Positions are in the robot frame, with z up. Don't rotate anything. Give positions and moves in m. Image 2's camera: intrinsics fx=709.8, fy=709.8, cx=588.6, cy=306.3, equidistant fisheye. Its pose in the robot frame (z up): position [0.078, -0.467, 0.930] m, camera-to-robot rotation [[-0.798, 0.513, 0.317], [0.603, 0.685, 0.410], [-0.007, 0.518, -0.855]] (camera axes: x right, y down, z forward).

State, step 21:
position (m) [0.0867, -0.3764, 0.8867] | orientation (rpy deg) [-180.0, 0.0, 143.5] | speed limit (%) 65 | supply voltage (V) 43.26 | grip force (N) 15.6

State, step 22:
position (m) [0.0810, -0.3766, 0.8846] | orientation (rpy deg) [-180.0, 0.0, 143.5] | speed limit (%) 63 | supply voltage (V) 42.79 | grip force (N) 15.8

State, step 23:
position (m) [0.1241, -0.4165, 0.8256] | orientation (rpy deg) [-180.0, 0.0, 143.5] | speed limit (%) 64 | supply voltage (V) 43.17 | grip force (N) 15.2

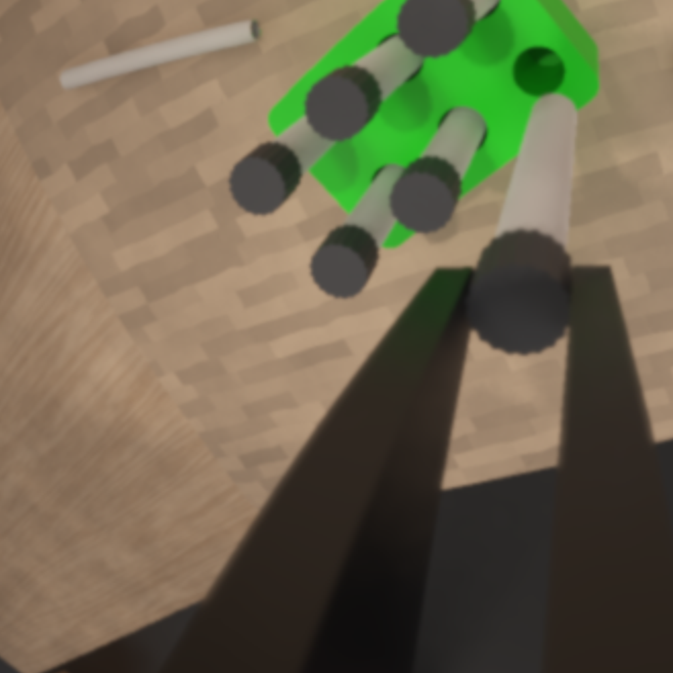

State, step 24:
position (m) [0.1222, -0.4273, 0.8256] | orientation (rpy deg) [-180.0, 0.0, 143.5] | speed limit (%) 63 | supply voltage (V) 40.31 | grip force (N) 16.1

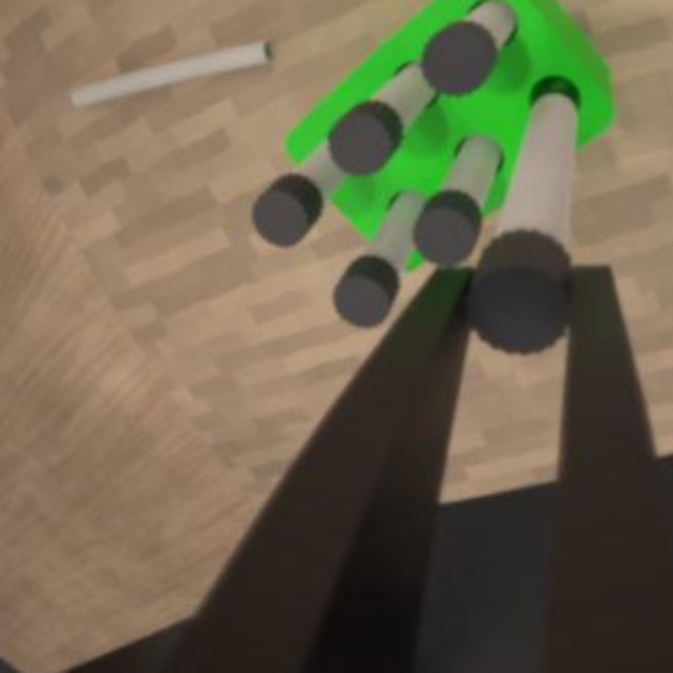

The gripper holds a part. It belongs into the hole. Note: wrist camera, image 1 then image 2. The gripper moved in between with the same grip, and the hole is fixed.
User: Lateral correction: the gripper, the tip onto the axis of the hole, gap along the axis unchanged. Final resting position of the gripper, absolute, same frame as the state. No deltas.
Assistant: [0.1228, -0.4277, 0.8256]
